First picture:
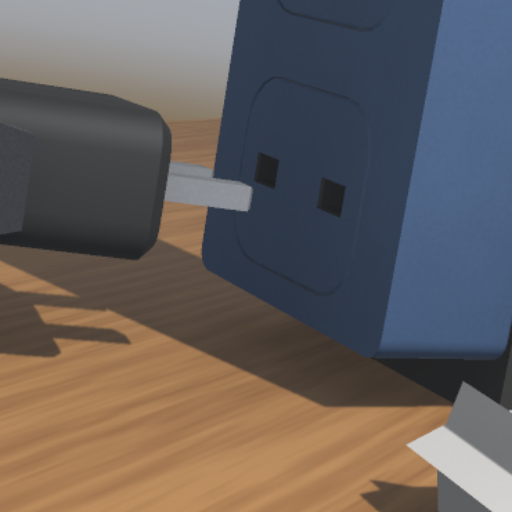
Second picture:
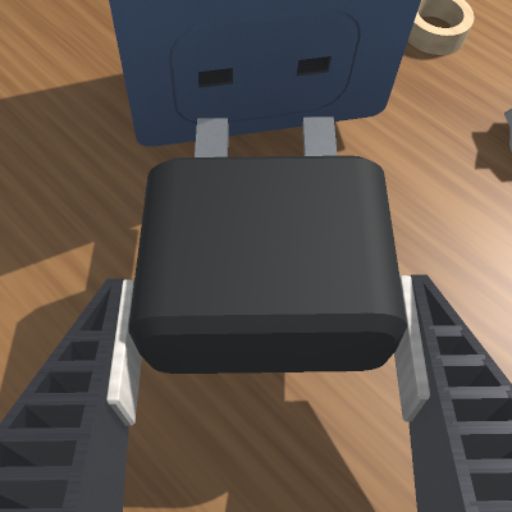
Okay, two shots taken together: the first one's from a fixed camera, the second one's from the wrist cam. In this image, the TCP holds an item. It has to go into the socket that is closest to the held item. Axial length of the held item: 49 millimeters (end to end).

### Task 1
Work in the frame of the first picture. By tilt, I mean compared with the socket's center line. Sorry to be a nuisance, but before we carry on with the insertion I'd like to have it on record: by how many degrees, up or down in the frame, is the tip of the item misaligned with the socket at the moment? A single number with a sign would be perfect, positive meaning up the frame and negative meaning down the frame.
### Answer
-3°
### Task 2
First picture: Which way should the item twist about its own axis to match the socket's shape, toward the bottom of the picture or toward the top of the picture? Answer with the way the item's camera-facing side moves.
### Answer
down
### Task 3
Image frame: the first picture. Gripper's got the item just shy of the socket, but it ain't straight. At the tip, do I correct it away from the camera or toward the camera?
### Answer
Away
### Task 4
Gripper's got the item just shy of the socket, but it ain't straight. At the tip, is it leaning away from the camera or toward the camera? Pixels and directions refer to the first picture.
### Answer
Toward
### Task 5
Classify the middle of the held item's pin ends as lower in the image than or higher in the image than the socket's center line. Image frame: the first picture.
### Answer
lower
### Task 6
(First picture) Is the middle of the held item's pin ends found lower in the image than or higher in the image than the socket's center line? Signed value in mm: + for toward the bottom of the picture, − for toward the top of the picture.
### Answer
1.6
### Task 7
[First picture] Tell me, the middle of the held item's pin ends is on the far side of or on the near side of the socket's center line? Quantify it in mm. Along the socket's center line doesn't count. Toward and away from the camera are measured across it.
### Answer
2.7 mm to the far side
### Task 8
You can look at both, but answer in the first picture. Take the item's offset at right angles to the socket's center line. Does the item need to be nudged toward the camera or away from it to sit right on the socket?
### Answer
Toward it
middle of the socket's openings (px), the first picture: (297, 183)
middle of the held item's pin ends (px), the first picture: (226, 187)
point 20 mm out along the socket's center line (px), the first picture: (192, 175)
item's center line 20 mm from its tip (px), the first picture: (110, 171)
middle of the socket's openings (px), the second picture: (265, 72)
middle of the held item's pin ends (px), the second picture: (265, 122)
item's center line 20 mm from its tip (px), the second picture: (266, 203)
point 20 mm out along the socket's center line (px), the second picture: (285, 145)
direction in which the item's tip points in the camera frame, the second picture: [-0.01, -0.80, 0.60]
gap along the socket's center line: 12.1 mm
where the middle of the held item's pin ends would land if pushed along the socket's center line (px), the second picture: (254, 79)
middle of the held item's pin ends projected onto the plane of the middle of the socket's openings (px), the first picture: (288, 192)
